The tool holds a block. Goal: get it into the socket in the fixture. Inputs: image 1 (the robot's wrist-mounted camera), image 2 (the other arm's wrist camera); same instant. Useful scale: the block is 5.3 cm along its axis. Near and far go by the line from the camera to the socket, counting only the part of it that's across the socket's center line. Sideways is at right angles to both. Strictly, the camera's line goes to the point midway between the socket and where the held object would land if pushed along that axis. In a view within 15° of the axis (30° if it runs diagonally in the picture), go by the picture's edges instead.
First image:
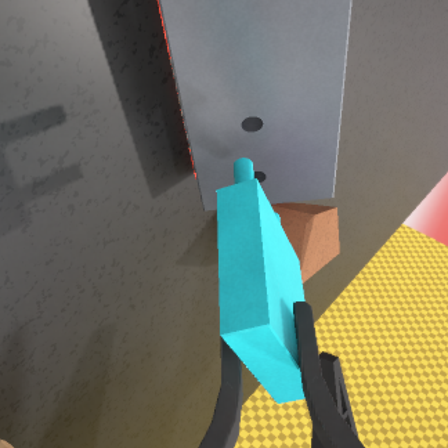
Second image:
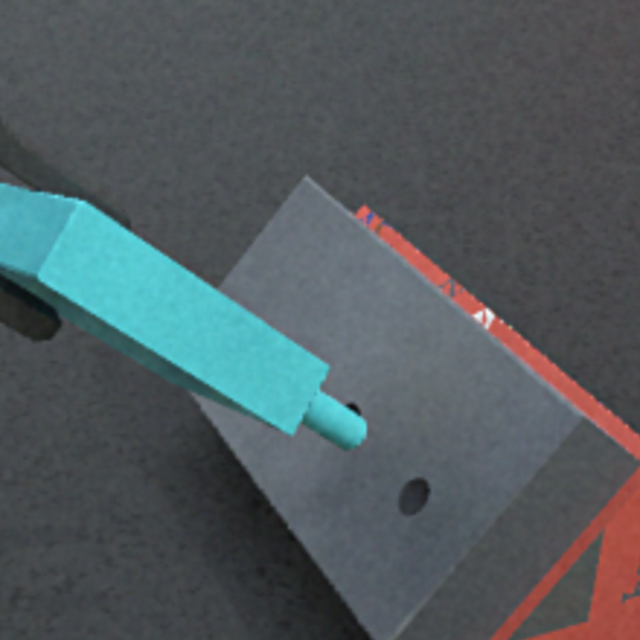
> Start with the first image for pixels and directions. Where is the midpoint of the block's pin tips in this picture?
(257, 191)
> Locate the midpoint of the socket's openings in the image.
(254, 152)
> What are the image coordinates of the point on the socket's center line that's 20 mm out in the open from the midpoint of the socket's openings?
(260, 206)
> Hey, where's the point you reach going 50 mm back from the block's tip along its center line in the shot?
(272, 356)
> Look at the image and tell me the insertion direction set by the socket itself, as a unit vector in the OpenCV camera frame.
[-0.07, -0.78, 0.62]
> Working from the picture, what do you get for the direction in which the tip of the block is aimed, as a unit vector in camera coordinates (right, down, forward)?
[-0.04, -0.73, 0.68]
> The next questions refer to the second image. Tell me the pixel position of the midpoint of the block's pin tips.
(313, 418)
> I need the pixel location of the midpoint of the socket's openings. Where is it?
(378, 457)
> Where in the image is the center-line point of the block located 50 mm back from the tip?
(28, 237)
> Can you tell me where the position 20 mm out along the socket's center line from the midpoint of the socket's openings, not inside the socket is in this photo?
(289, 400)
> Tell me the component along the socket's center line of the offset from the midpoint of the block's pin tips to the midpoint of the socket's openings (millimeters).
15 mm
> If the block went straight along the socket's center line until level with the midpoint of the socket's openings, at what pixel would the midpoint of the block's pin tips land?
(376, 459)
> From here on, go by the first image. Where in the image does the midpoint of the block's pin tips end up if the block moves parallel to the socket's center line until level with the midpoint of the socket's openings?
(253, 152)
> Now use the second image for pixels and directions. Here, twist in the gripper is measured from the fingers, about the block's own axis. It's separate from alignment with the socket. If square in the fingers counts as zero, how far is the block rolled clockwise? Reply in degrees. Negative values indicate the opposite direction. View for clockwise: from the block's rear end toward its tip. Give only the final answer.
-16
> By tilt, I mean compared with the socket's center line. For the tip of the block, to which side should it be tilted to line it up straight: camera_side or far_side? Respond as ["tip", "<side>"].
["tip", "far_side"]
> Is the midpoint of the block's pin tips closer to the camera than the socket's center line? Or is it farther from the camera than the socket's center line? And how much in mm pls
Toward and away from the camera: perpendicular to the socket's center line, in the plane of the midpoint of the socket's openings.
0 mm
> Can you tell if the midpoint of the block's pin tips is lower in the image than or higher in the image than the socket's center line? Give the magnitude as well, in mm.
0 mm
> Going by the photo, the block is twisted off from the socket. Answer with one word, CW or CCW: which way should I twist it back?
CW
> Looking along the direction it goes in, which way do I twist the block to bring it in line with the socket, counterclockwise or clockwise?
Twist it 16° clockwise.
